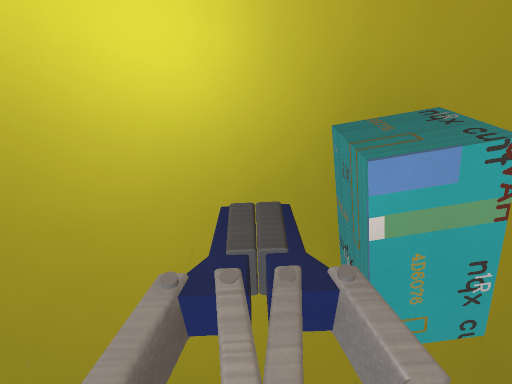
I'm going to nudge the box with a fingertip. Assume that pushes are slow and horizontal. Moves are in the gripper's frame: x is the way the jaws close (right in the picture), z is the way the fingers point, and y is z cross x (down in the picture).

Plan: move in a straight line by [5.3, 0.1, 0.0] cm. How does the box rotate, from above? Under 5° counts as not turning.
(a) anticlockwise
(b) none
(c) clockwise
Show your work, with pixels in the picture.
The push goes from [256, 224] to [402, 221].
In the picture, it goes mostly right.
The center of mass is at [405, 227]. Projected to the push's height, it's at [399, 220].
The push's line passes through the center of mass.
Pushing right, through the center of mass, slides it with almost no turn.
Answer: b

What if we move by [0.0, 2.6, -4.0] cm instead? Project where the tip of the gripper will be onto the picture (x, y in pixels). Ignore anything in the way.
[261, 374]
